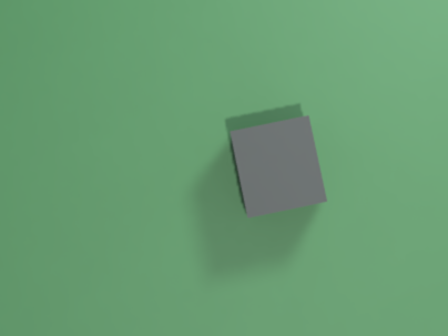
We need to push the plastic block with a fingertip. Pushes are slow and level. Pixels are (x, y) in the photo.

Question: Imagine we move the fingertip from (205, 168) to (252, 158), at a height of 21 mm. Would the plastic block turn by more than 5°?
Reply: Yes.
